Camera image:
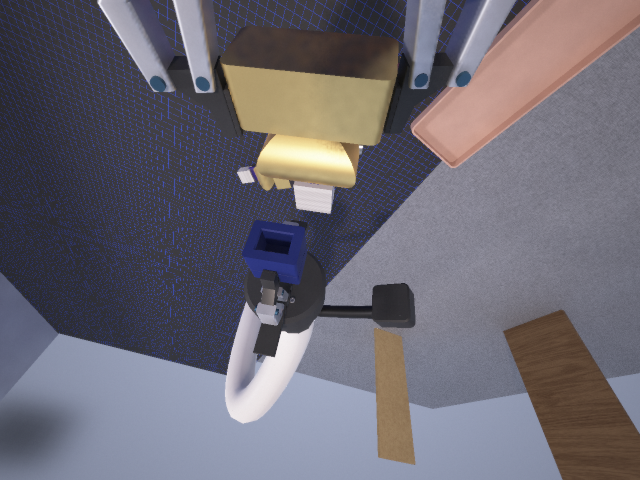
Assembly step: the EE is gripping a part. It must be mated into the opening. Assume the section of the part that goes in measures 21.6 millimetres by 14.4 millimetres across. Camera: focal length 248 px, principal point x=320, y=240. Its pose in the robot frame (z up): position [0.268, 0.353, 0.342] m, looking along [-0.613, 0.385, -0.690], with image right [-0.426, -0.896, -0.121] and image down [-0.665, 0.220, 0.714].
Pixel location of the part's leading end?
x=315, y=202
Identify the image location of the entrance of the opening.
x=274, y=241
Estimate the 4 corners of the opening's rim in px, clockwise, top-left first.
x=261, y=229, x=292, y=234, x=287, y=253, x=255, y=248
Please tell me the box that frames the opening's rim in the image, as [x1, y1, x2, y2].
[255, 229, 292, 253]
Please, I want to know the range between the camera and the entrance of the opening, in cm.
17.0 cm
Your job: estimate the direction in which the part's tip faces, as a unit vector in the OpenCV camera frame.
[0.00, 0.48, 0.88]
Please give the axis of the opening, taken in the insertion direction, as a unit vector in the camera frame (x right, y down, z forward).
[-0.01, 0.51, 0.86]
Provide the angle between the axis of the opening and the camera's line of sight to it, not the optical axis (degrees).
32°
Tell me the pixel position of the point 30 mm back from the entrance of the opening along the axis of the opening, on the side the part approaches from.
x=266, y=214
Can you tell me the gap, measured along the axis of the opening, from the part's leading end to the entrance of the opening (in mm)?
20.2 mm
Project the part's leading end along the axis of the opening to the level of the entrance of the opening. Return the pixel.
x=315, y=220
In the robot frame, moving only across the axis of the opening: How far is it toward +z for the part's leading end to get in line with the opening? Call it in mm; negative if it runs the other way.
19.8
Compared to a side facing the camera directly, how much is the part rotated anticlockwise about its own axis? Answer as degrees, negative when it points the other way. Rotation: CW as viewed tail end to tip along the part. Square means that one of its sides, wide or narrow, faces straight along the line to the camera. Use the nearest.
-12
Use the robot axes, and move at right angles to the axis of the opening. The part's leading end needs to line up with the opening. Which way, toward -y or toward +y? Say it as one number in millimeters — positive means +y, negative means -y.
24.8
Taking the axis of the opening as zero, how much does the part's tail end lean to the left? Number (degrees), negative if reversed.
1
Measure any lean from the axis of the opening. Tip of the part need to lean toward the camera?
Yes
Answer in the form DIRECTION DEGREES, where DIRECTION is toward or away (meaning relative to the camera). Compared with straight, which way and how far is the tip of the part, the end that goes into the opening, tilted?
away 2
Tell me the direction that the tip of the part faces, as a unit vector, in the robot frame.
[-0.86, 0.44, -0.26]
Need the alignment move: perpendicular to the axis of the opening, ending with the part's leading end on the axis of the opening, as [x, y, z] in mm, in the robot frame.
[7.7, 24.8, 19.8]
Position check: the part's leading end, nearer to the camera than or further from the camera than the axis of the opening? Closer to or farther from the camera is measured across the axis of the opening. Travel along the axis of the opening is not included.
Further
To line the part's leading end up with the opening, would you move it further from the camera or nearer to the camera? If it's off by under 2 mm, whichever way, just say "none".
Nearer
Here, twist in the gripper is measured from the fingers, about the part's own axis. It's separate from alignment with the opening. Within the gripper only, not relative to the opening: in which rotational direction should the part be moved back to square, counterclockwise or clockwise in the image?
Counterclockwise
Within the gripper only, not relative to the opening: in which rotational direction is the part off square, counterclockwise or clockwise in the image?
Clockwise
